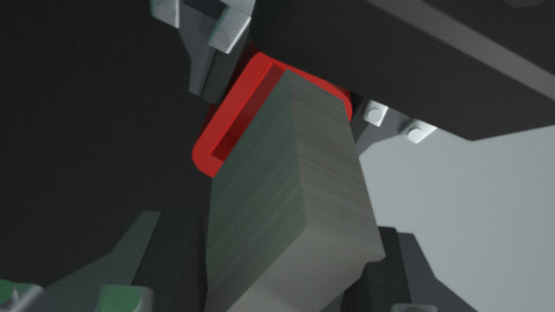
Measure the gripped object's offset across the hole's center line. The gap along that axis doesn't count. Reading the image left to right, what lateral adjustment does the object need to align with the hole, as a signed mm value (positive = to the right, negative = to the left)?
-3.7 mm
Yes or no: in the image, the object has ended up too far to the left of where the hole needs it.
No
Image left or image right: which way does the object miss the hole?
Image right
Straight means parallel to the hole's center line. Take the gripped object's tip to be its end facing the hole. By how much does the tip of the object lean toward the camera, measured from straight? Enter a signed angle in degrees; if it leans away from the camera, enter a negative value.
4.7°
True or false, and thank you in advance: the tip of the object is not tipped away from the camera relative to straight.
True
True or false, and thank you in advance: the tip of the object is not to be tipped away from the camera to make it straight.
False
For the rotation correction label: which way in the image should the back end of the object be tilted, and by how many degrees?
Left, 7.4°
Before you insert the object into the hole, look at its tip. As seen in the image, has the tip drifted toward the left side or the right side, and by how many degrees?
The left side, 7.4 degrees
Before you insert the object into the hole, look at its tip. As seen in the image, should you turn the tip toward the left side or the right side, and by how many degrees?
The right side, 7.4 degrees
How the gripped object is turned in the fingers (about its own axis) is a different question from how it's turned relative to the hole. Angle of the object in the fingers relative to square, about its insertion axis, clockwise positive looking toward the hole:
+28.1°
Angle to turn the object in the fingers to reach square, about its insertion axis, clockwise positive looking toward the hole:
-28.1°
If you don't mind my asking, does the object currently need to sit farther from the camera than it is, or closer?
farther
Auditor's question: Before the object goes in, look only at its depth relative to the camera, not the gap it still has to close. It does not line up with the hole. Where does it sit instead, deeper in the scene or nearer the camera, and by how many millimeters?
Nearer the camera, 14.2 mm
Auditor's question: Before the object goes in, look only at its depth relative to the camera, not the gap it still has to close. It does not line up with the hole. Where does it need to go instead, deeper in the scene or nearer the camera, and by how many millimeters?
Deeper in the scene, 14.2 mm
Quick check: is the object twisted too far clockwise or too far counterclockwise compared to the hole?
counterclockwise
